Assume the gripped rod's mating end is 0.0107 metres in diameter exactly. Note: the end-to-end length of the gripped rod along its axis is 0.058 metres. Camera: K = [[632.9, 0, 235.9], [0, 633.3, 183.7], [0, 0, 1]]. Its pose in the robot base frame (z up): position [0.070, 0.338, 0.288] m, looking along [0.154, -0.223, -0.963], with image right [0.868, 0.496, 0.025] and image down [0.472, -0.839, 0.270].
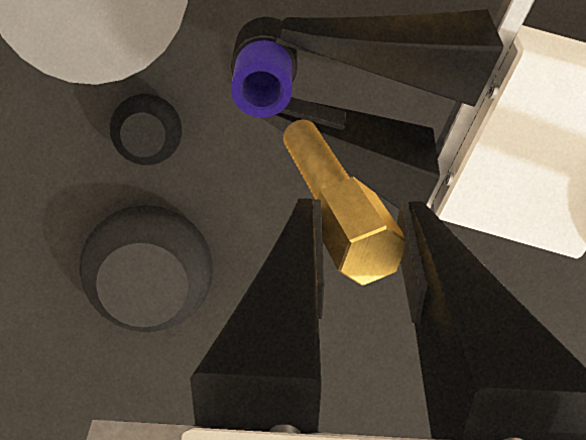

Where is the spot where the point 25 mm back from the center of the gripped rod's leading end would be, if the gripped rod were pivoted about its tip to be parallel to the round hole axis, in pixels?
(299, 181)
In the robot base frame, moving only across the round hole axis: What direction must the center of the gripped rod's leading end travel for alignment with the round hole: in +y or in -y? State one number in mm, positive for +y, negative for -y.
0
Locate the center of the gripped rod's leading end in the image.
(300, 135)
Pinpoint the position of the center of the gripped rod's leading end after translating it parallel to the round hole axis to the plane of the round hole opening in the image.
(300, 113)
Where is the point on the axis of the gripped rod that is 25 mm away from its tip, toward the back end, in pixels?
(327, 180)
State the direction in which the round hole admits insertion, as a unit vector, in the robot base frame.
[-0.07, 0.34, -0.94]
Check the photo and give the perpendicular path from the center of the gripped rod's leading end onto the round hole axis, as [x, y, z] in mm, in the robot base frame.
[-14.9, 0.3, 1.2]
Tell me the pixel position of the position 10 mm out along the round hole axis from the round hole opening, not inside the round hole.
(259, 105)
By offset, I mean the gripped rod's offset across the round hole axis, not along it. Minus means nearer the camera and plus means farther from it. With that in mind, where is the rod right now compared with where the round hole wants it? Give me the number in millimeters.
+8 mm
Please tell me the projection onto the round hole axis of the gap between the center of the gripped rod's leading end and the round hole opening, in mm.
14
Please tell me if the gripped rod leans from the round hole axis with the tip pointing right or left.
left
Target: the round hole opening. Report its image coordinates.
(261, 90)
